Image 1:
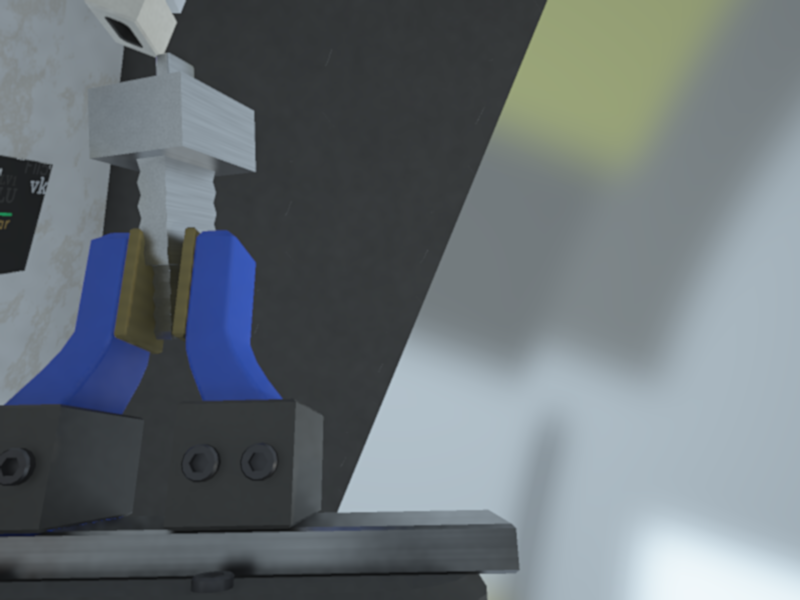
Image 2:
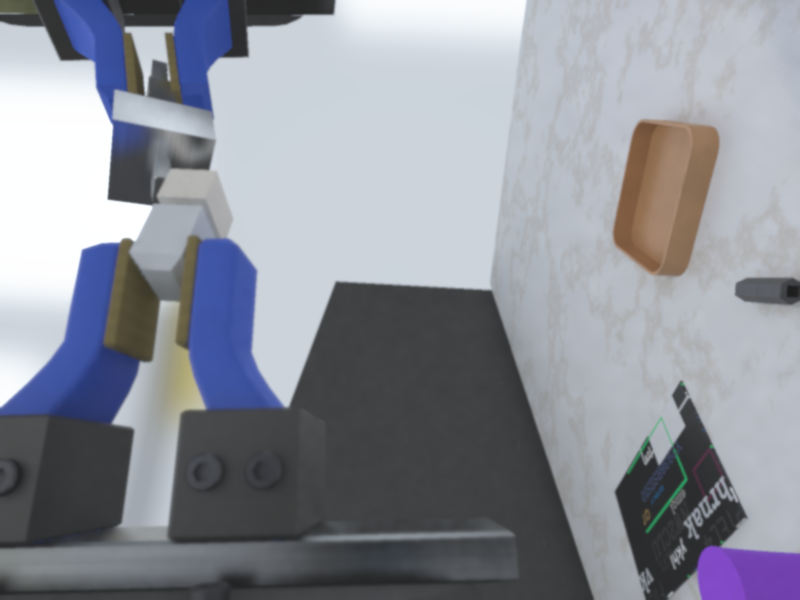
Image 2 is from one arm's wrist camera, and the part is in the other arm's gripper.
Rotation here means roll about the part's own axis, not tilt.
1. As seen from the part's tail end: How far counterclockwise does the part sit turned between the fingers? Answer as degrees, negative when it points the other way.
18
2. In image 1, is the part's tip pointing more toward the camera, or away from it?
away
